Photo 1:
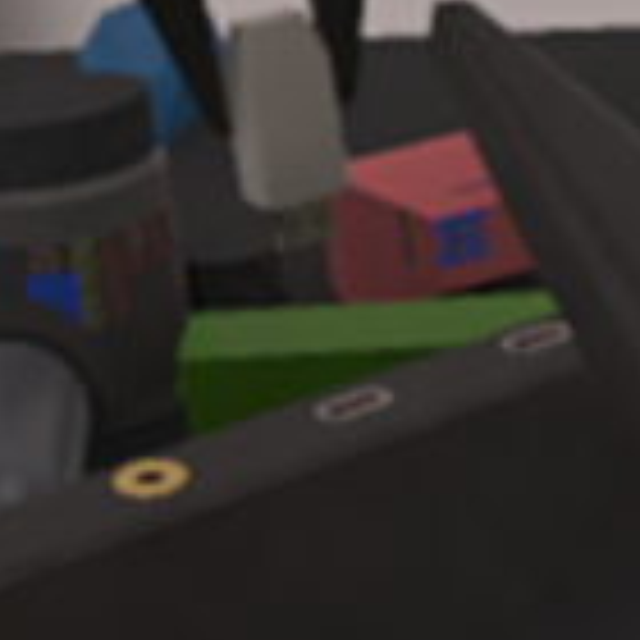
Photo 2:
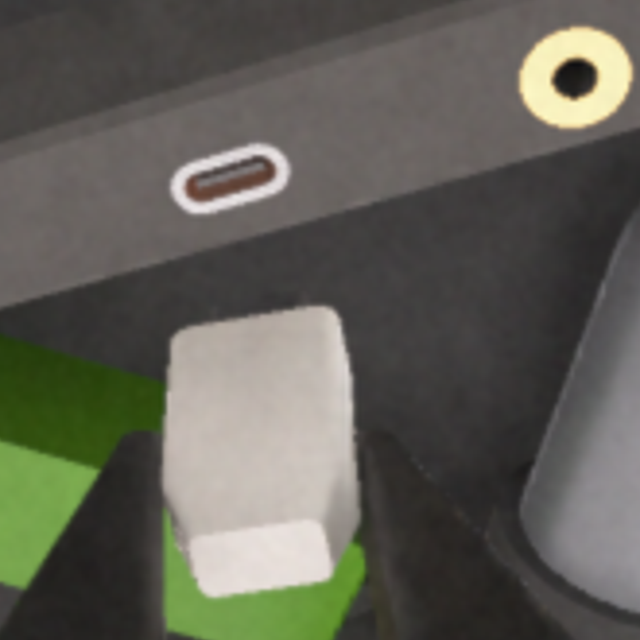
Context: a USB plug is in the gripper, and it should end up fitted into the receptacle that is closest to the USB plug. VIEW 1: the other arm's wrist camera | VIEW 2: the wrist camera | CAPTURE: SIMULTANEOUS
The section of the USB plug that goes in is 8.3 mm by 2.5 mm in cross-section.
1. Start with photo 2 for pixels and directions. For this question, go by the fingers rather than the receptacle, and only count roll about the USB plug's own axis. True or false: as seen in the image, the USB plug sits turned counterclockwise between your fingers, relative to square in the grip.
True

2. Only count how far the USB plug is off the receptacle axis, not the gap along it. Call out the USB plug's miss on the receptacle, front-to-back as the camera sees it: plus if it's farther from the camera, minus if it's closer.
-1.6 mm

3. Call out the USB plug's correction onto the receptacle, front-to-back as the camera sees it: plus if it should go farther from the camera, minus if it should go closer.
+1.6 mm

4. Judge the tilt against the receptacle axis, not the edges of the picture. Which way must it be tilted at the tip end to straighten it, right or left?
right

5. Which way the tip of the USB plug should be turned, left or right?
It should be turned to the right.

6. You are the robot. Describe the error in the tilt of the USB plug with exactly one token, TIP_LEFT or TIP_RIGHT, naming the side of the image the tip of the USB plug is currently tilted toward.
TIP_LEFT

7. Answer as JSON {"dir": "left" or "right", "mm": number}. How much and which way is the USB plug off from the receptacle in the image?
{"dir": "right", "mm": 3.6}

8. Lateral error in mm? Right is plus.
3.6 mm

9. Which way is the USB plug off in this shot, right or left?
It's off to the right.

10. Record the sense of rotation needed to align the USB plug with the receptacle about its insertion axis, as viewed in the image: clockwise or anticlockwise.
anticlockwise
